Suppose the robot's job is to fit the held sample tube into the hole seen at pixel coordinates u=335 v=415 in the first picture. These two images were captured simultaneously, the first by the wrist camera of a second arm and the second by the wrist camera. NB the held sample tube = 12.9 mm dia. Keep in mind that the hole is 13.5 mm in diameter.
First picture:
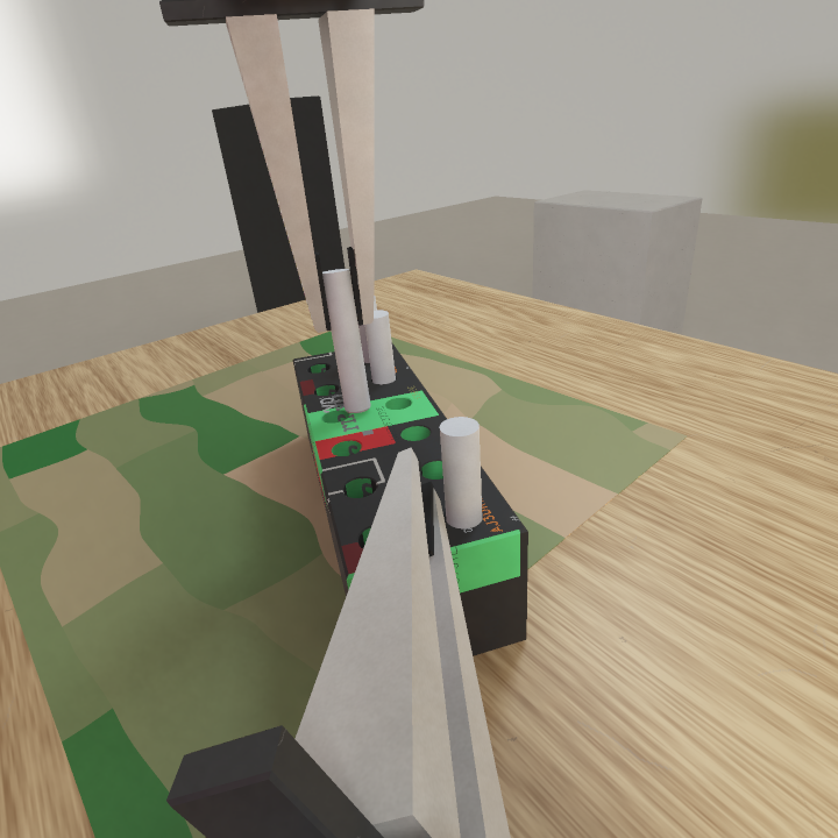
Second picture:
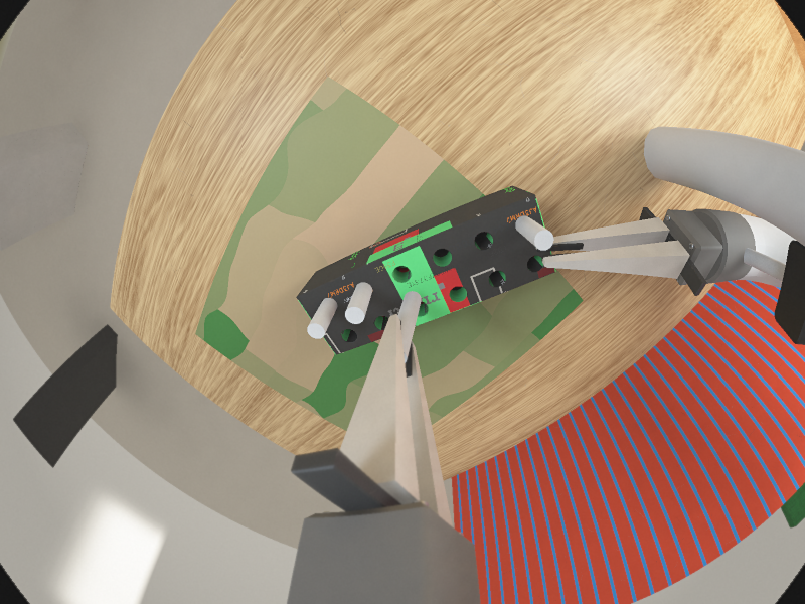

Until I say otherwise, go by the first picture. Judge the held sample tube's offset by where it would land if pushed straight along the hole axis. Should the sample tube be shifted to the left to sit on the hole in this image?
Yes
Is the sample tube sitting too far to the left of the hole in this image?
No
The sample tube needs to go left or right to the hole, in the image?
Left
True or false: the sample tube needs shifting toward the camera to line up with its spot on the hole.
True
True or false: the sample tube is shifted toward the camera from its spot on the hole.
False
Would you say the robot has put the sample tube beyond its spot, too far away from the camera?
Yes
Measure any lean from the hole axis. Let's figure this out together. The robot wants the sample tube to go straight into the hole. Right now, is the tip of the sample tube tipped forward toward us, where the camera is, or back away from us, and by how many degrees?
Forward toward us, 8 degrees.
